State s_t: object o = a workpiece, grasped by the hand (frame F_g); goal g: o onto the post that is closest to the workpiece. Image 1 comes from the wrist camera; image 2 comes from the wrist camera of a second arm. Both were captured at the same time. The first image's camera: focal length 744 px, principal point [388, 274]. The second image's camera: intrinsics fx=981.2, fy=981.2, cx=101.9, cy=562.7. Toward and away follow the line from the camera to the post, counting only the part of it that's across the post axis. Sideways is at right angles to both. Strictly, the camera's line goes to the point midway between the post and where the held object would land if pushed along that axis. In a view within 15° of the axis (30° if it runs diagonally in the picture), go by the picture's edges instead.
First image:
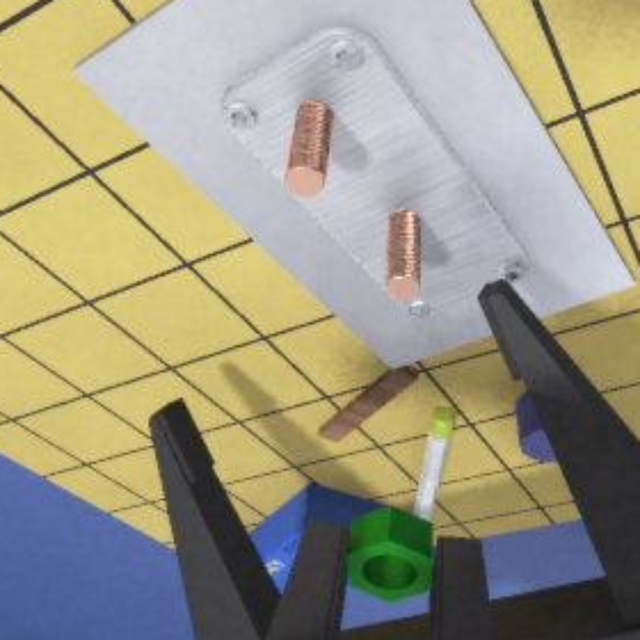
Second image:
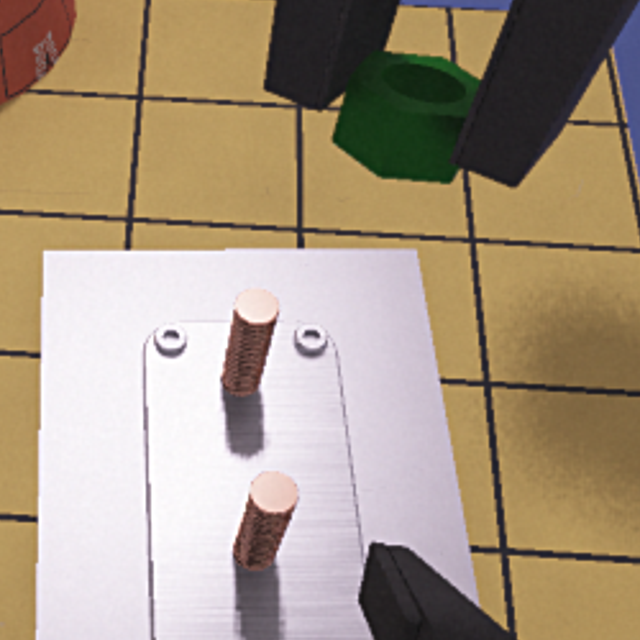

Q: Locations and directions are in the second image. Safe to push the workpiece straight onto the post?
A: Not yet. Swing the workpiece's tail end 17° towards the camera, pivoting on its leading end. Move the workpiece 0.6 mm left and 8.5 mm towards the camera. Then push it straight on.
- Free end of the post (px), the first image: [402, 288]
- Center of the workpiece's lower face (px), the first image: [392, 535]
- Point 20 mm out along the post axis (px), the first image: [401, 362]
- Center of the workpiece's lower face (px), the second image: [400, 149]
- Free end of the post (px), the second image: [274, 491]
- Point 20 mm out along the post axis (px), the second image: [298, 422]
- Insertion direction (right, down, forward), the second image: [0.00, 0.41, 0.91]
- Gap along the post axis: 59.5 mm
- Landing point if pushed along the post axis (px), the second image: [293, 448]
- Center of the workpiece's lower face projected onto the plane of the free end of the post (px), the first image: [398, 262]

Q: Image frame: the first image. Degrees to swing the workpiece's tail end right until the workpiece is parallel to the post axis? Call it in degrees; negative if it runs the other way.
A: 3
